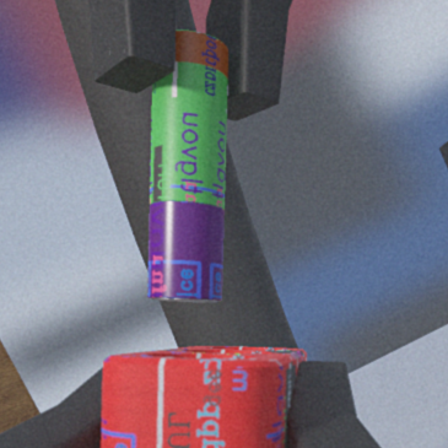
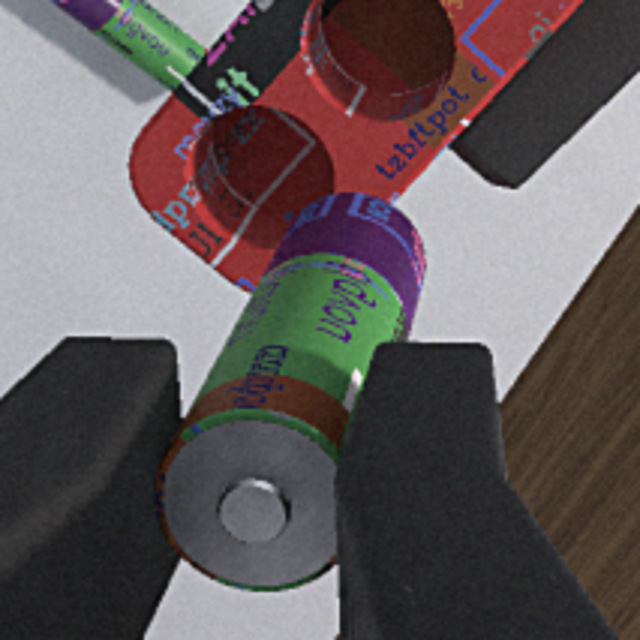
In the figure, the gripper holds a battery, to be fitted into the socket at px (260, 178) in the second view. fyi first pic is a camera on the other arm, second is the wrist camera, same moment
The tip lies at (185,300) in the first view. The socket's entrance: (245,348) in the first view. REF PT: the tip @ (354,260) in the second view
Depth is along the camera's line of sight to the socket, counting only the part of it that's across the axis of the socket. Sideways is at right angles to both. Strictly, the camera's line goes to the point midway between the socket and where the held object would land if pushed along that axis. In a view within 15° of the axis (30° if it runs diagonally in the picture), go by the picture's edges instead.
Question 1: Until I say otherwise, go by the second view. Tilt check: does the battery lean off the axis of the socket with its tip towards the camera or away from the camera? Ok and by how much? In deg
0 degrees
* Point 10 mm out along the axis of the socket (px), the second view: (240,208)
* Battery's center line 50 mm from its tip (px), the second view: (256,505)
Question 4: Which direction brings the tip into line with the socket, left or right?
Left
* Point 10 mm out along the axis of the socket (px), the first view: (246,299)
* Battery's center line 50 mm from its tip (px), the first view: (191,45)
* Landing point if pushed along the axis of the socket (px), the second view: (366,230)
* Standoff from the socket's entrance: 9 mm
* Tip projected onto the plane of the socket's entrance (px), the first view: (184,347)
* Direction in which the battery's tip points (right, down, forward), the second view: [0.01, -0.35, 0.94]
